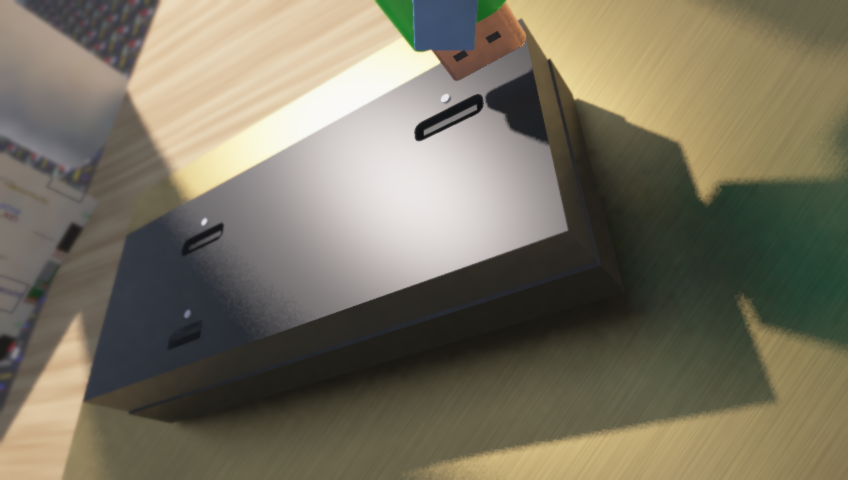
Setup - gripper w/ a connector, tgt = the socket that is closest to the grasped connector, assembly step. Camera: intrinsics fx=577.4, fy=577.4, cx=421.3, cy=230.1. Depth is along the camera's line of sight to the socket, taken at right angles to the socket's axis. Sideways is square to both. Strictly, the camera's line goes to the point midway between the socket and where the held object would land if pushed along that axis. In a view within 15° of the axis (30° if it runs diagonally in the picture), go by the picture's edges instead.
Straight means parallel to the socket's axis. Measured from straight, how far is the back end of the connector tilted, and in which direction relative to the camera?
9.2°, away from the camera
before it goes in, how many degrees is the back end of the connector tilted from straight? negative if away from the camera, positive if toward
-9.2°
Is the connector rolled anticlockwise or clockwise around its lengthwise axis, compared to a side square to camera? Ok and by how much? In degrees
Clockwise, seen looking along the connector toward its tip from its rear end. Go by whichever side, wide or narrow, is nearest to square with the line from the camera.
clockwise, 16.8°
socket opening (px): (447, 118)
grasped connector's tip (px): (489, 57)
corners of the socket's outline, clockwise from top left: (413, 125), (482, 90), (484, 110), (414, 144)
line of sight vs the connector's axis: 60.9°
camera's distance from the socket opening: 12.3 cm
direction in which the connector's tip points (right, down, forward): [0.57, 0.55, 0.61]
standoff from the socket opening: 5.7 mm
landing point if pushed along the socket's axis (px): (502, 76)
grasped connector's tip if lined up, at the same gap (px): (432, 102)
